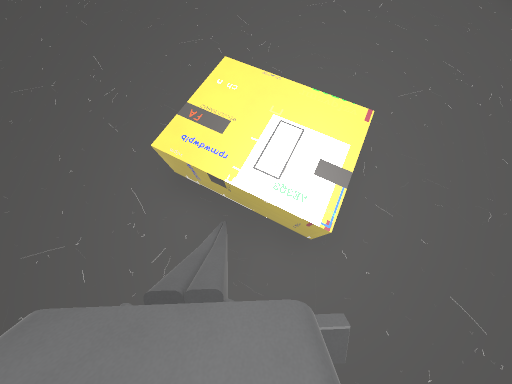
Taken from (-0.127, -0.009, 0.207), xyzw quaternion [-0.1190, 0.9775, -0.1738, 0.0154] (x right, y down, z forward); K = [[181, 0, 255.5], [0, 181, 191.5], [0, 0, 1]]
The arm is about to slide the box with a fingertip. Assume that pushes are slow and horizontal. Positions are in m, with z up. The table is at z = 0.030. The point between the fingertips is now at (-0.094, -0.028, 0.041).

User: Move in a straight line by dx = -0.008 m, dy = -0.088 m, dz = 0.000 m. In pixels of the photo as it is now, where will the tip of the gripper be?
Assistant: (255, 148)

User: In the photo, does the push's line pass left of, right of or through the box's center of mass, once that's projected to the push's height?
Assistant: Left of it

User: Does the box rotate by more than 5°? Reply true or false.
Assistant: true
